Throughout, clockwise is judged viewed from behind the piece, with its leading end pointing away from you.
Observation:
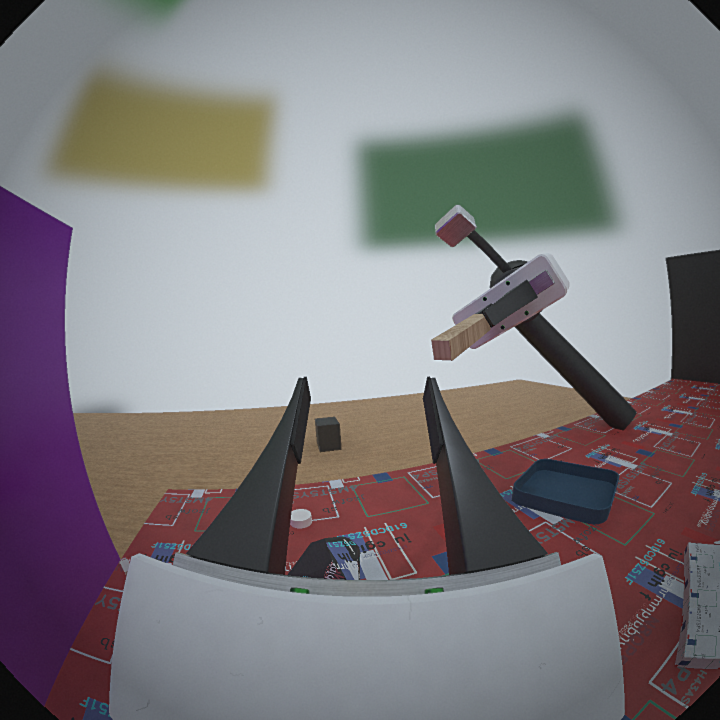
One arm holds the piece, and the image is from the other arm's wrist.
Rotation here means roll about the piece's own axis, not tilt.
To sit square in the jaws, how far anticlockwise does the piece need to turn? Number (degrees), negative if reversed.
-28
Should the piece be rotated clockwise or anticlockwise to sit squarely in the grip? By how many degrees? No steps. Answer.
28° clockwise
